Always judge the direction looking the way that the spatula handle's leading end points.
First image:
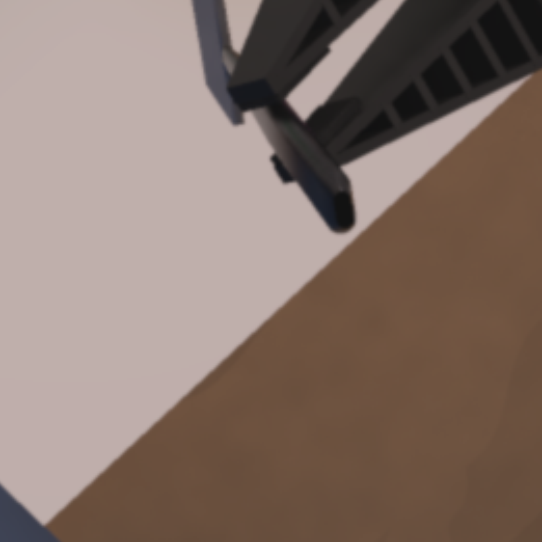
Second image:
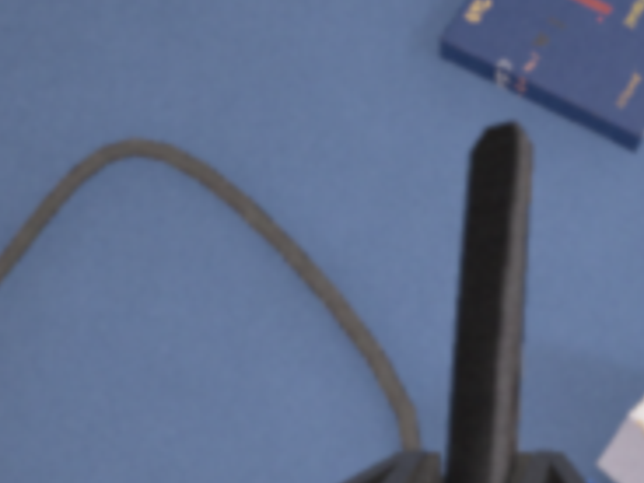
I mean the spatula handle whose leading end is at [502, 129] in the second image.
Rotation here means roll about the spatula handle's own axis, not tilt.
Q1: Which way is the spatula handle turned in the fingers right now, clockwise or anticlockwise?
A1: anticlockwise
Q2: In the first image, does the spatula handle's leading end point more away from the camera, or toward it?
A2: toward
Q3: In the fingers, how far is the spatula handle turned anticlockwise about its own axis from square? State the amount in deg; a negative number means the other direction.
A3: 21
